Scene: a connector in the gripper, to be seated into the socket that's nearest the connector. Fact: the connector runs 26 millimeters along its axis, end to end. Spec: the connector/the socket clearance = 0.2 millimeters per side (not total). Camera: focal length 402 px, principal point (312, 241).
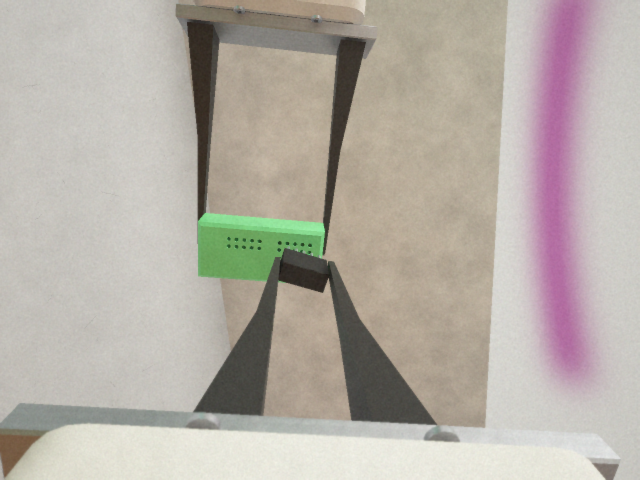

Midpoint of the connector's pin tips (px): (302, 255)
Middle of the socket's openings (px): (294, 247)
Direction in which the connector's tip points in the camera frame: [-0.04, -0.30, 0.95]
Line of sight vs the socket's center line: 20.3°
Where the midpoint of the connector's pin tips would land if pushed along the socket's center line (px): (302, 248)
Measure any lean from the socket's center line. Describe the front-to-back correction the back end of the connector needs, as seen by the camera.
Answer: Leaning away from the camera
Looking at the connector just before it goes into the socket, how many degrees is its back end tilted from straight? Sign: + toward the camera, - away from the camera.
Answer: +2.1°
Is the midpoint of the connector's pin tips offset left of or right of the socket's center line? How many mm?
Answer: Right, 3.6 mm
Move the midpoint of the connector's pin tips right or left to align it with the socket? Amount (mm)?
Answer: Left, 3.6 mm
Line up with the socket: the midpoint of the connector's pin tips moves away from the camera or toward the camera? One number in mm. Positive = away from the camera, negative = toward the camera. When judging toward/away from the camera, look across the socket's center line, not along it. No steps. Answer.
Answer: -0.5
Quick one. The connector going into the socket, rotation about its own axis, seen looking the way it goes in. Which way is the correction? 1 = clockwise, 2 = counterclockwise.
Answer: 2
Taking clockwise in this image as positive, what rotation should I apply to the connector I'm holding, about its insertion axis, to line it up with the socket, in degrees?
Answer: -12.4°
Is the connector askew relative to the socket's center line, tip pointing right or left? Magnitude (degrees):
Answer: Left, 0.1°
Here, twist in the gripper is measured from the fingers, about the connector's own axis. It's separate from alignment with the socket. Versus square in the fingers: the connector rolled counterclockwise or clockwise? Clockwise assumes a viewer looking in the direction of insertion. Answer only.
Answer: Clockwise
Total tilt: 2.2°
